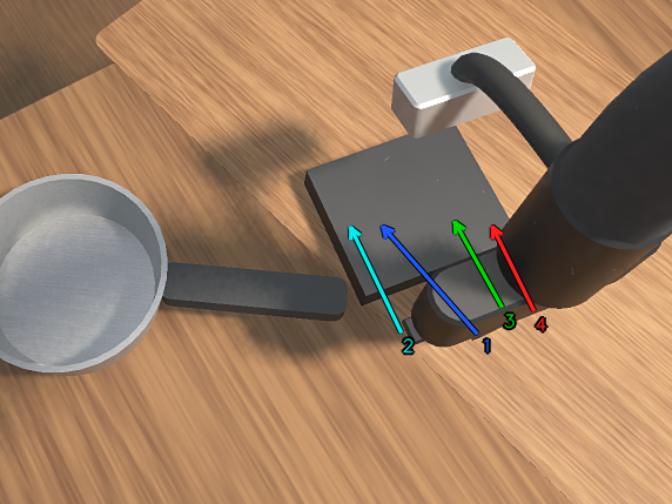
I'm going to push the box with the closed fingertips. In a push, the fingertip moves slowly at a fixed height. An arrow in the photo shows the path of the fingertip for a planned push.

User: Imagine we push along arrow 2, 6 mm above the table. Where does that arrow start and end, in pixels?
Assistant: From (400, 331) to (350, 228)

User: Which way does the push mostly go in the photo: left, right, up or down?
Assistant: up

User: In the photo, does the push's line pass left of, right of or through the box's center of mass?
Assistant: Left of it

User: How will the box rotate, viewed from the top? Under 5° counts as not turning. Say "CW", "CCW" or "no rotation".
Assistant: CW
